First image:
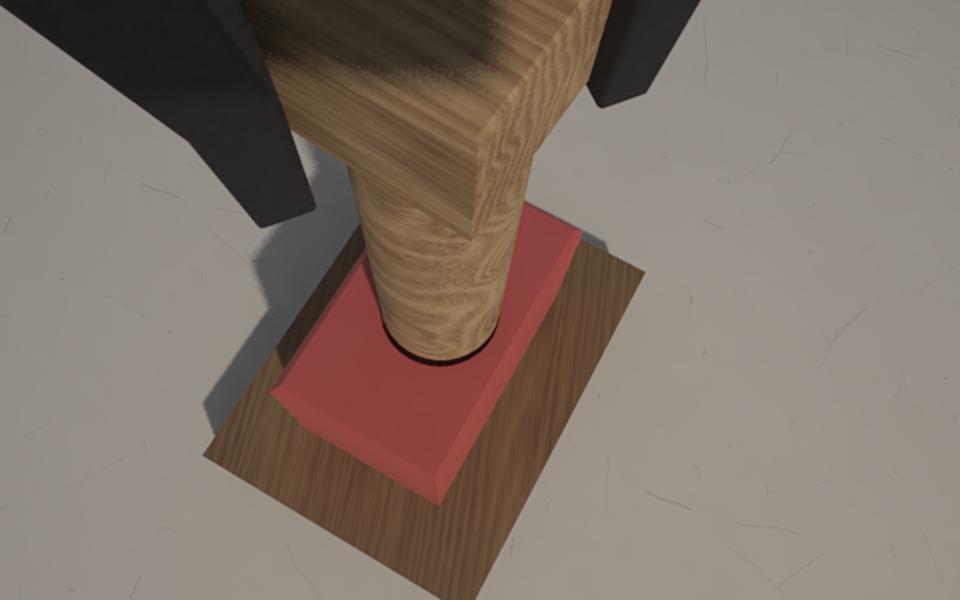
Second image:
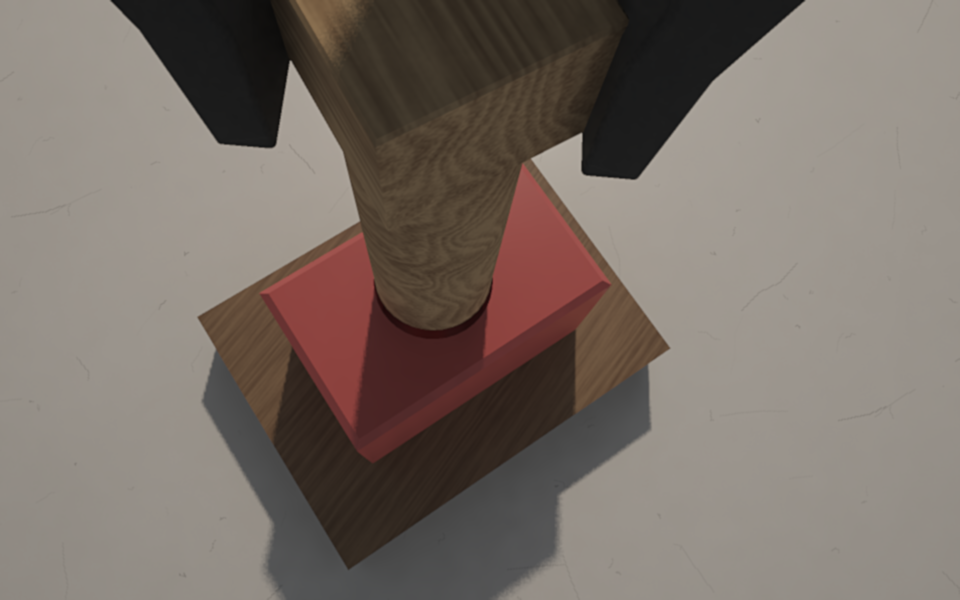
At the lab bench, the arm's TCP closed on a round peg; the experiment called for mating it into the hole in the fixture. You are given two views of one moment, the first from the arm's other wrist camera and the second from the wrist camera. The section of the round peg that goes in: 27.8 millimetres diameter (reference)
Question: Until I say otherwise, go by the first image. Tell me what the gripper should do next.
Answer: It's lined up and straight, so slide it straight in.
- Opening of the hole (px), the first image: (440, 308)
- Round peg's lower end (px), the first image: (441, 302)
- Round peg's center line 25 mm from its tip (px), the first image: (440, 262)
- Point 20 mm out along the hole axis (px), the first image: (439, 278)
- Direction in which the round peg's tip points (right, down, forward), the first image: [-0.04, 0.33, 0.94]
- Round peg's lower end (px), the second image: (433, 272)
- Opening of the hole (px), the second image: (433, 280)
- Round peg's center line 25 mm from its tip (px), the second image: (433, 236)
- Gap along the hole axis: 5 mm
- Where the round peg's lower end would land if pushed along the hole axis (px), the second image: (433, 279)
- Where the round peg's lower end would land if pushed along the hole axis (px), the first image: (441, 309)

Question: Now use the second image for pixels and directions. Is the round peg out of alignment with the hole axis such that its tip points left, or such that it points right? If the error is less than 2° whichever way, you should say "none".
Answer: none
